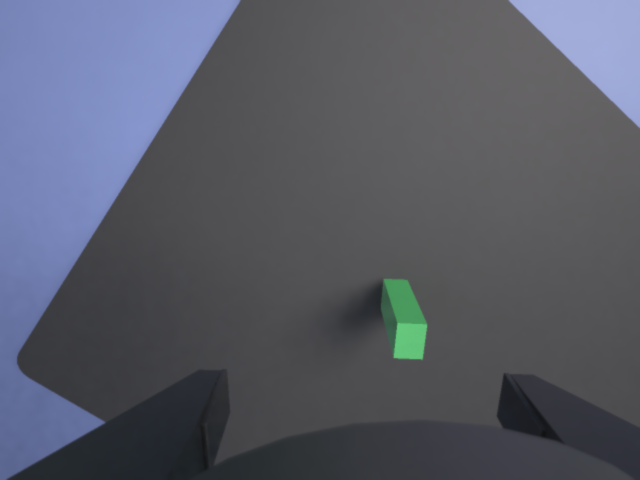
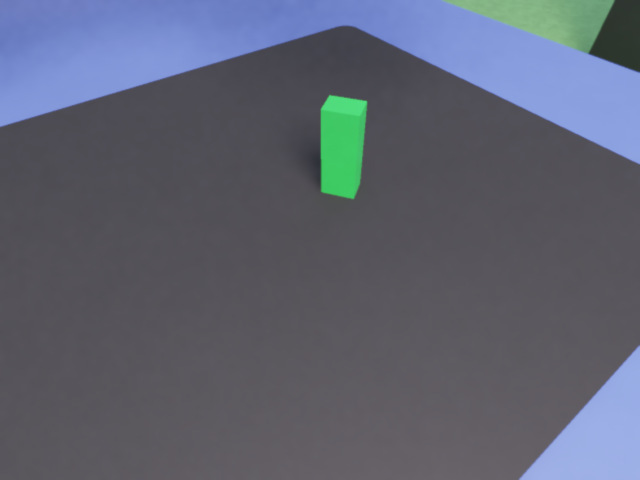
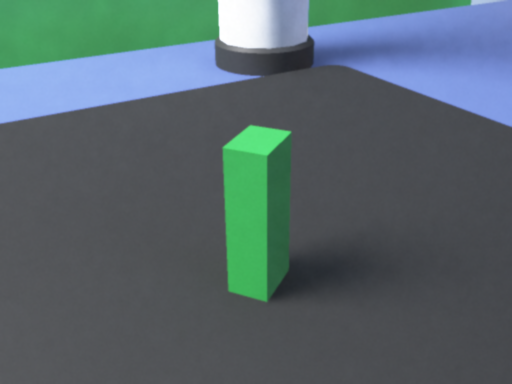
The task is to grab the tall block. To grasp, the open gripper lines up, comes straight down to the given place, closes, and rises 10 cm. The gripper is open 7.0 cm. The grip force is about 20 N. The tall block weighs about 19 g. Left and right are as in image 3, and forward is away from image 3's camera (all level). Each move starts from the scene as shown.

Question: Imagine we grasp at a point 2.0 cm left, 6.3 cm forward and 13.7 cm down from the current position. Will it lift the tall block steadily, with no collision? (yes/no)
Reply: yes

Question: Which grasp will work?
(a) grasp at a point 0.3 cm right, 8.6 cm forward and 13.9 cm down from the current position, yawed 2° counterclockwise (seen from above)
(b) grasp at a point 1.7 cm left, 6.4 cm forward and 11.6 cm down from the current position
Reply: (b)

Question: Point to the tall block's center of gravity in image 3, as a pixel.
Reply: (258, 214)

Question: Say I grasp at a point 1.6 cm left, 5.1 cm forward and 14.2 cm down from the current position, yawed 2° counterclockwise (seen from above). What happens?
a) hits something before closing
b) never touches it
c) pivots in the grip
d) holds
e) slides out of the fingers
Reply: d

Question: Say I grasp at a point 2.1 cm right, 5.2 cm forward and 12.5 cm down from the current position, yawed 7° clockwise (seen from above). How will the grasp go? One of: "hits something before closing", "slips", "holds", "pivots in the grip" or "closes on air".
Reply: hits something before closing

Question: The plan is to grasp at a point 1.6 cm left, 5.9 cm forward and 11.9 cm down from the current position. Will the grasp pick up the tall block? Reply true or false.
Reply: true

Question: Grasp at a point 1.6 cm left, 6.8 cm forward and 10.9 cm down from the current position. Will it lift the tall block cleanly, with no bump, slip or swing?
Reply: No.
